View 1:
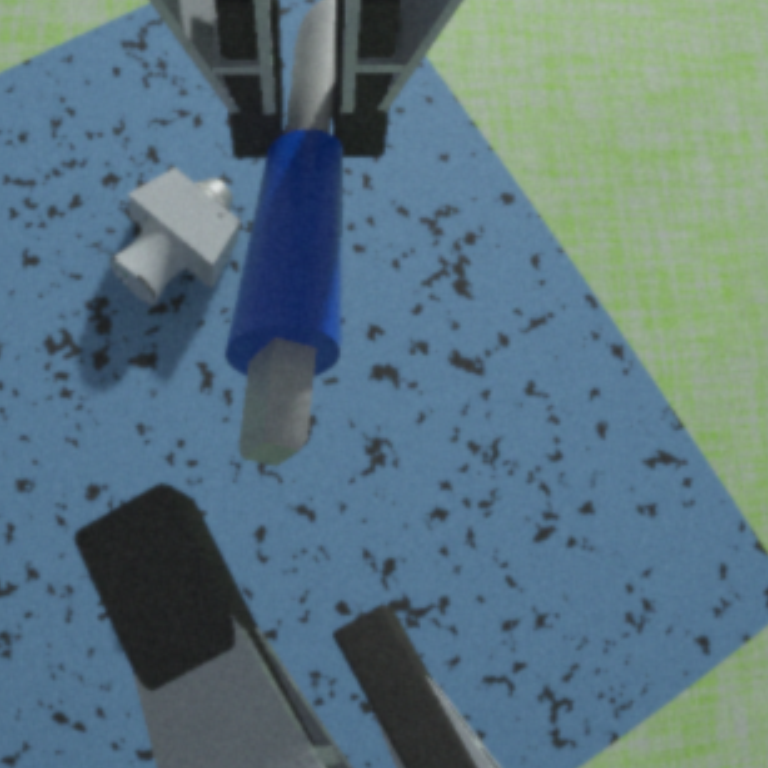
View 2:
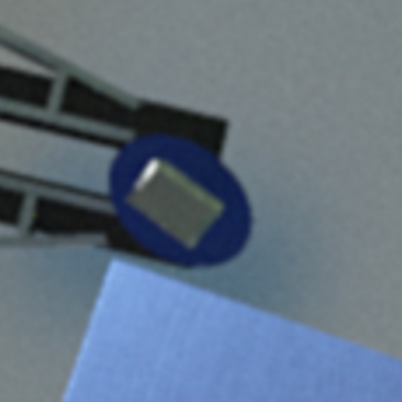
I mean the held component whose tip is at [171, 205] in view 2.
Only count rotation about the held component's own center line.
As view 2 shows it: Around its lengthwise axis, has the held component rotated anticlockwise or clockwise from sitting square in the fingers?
clockwise
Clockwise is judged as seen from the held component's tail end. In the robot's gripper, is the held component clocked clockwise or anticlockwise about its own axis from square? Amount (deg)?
23 degrees anticlockwise
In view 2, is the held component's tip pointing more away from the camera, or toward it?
toward
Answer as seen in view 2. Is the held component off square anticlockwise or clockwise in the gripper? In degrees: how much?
23 degrees clockwise
